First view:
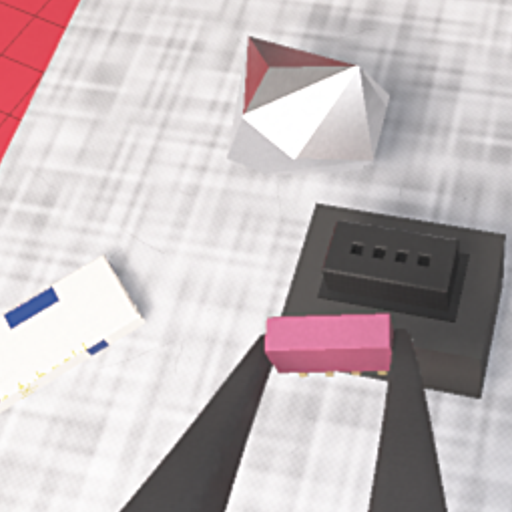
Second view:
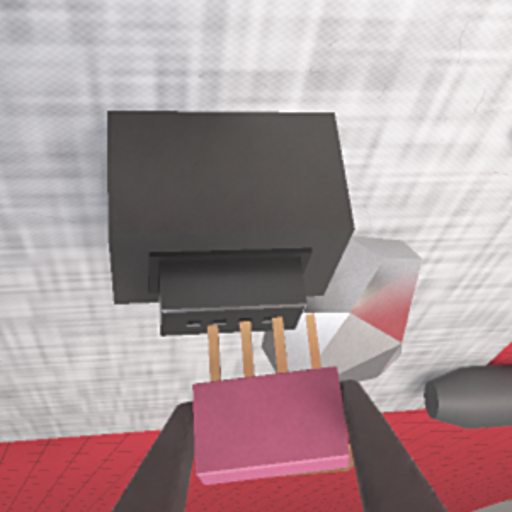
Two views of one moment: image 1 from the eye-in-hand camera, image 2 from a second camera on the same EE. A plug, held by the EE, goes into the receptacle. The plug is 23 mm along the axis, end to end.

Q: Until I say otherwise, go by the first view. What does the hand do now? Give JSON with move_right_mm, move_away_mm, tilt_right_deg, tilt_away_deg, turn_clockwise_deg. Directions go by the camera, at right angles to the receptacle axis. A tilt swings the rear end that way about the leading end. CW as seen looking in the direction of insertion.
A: {"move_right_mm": 15.4, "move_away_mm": 29.1, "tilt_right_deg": 0, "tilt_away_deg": 2, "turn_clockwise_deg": 13}
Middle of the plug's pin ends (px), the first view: (343,372)
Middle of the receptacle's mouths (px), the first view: (390,254)
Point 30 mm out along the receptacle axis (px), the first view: (377,184)
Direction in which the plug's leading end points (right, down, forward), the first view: [0.04, 0.45, 0.89]
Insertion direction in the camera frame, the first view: [0.05, 0.48, 0.87]
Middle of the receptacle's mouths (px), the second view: (232,321)
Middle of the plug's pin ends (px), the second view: (261,321)
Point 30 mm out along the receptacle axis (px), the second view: (245,475)
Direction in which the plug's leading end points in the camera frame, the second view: [-0.11, -0.86, 0.51]
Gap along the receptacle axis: 13.6 mm
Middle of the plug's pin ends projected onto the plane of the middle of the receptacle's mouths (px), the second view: (253,244)
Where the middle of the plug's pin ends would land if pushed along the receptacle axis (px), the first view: (351,395)

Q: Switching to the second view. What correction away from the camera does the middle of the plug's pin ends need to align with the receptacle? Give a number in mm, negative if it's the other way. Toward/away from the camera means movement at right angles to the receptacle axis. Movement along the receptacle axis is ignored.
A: 32.5
